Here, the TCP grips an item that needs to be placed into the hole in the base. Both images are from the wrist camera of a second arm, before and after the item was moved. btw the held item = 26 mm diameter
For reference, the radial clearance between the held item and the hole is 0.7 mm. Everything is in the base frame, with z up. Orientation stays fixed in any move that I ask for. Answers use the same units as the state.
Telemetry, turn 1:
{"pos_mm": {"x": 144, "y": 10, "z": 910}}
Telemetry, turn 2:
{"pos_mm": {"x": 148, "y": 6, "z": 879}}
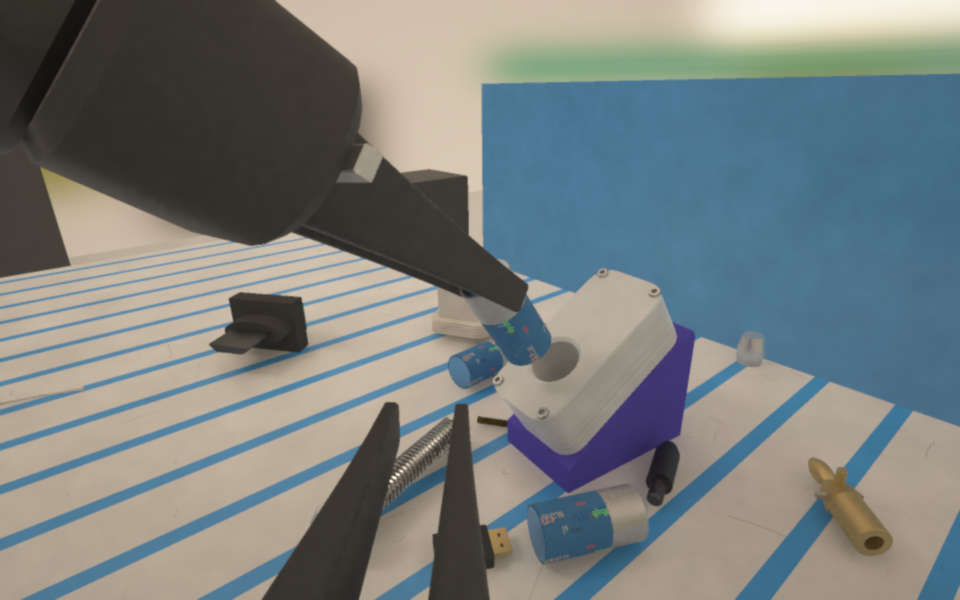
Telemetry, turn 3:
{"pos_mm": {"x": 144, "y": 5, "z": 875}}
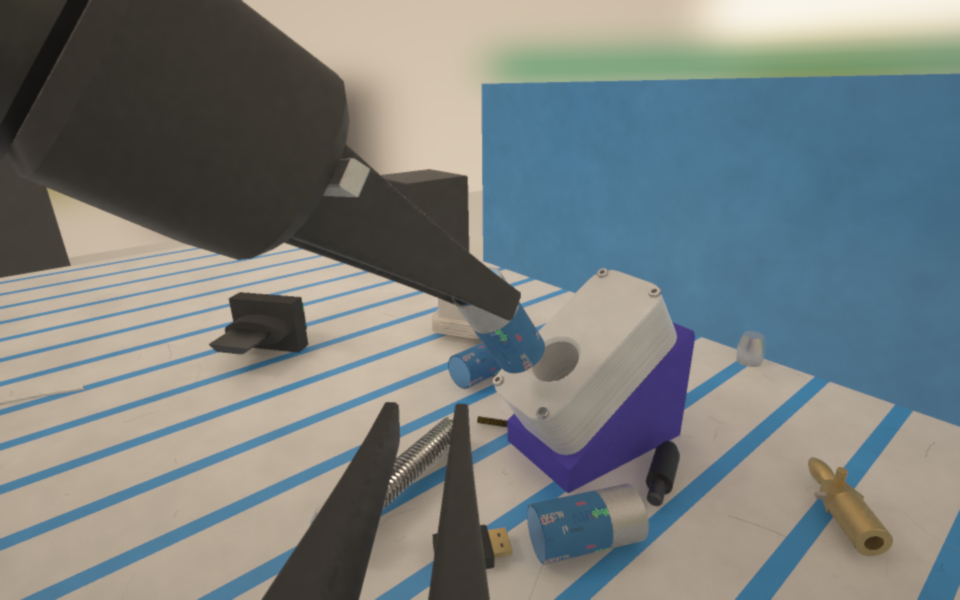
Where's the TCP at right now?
{"x": 144, "y": 5, "z": 875}
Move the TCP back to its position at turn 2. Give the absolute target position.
{"x": 148, "y": 6, "z": 879}
